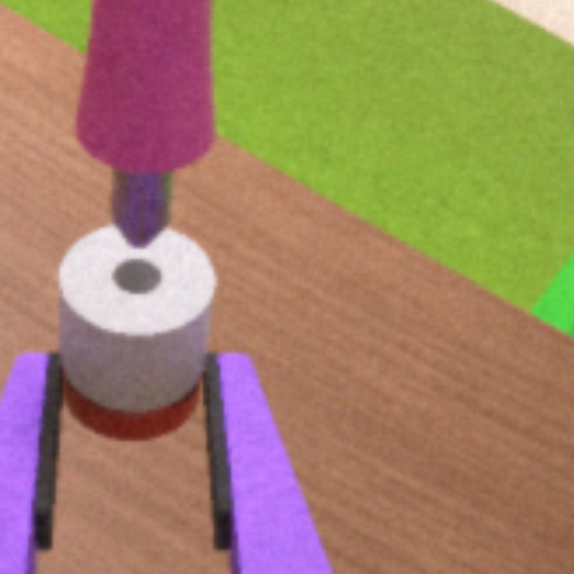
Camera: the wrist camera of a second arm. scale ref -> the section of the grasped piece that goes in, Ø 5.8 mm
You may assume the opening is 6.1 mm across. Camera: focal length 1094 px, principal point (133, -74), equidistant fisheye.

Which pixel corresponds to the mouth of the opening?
(137, 276)
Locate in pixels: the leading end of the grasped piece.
(139, 239)
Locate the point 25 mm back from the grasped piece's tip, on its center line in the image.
(150, 28)
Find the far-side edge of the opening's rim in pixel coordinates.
(138, 258)
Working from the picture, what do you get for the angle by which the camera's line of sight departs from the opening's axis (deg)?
44°
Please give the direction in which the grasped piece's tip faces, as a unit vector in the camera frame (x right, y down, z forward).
[-0.04, 0.88, 0.47]
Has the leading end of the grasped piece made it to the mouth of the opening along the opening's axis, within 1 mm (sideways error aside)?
No
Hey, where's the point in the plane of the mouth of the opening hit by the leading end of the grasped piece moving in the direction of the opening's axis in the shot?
(131, 380)
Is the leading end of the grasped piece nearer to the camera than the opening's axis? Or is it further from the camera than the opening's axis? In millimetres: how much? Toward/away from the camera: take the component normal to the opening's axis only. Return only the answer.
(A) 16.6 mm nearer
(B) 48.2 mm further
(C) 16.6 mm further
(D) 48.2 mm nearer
A
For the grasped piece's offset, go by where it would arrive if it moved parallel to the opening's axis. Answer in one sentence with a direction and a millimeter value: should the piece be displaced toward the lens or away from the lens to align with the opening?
It should be displaced 16.6 mm away from the lens.
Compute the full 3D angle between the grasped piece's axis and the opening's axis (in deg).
0°
